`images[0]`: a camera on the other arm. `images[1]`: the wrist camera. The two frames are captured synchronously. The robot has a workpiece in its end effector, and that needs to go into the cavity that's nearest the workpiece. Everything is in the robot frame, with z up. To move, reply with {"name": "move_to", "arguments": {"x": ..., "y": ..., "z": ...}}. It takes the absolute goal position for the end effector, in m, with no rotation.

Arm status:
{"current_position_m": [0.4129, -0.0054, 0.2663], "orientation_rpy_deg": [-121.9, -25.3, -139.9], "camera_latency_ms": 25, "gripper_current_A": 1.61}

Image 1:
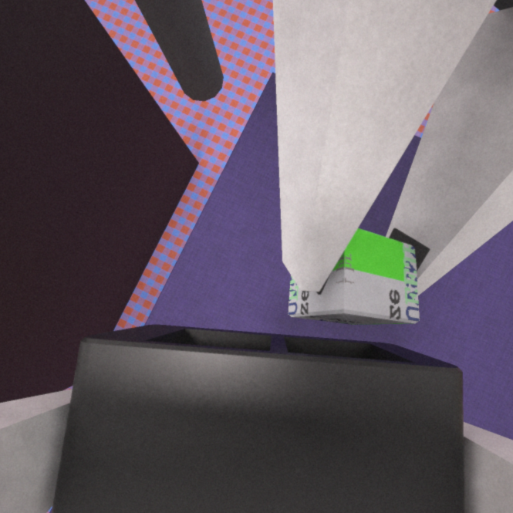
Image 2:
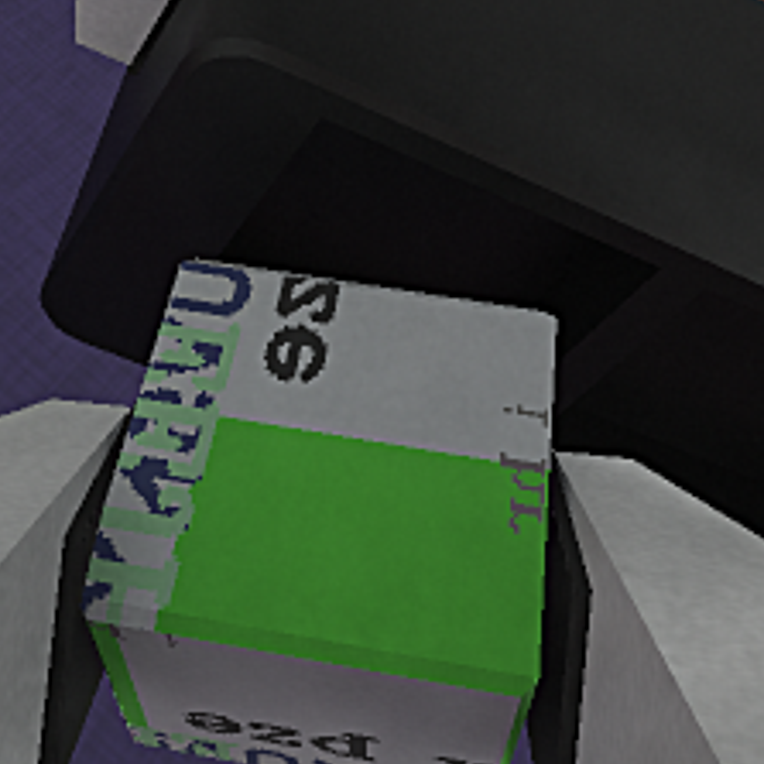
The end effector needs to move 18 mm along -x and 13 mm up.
{"name": "move_to", "arguments": {"x": 0.3949, "y": -0.0054, "z": 0.2793}}
